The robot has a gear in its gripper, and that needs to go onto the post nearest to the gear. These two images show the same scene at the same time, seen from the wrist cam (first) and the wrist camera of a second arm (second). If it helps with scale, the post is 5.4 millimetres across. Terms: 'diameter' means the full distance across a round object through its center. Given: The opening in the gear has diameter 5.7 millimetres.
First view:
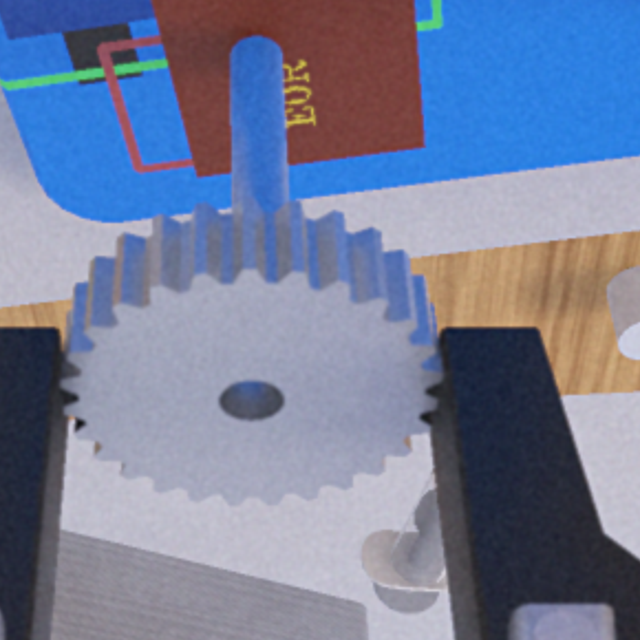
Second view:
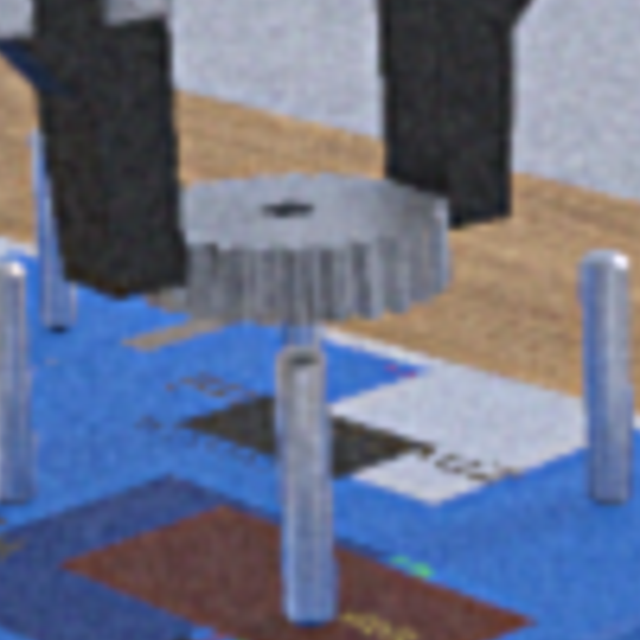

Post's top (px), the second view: (299, 350)
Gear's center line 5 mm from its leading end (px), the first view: (251, 375)
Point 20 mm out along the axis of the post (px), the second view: (291, 163)
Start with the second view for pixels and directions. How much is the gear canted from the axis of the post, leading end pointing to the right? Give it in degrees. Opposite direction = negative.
1
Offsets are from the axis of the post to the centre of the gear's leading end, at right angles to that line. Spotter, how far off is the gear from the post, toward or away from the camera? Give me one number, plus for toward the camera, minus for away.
+1.4 mm
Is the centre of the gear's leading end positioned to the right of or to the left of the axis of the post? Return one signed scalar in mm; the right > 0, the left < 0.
-0.5
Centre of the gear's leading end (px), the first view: (250, 331)
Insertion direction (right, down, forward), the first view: [0.00, -0.80, 0.60]
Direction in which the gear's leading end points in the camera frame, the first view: [0.00, -0.79, 0.61]
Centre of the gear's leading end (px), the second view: (291, 282)
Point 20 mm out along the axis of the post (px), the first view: (267, 439)
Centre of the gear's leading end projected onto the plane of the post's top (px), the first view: (248, 267)
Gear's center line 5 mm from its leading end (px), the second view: (288, 235)
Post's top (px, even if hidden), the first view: (262, 261)
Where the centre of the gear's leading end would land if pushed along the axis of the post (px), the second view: (294, 354)
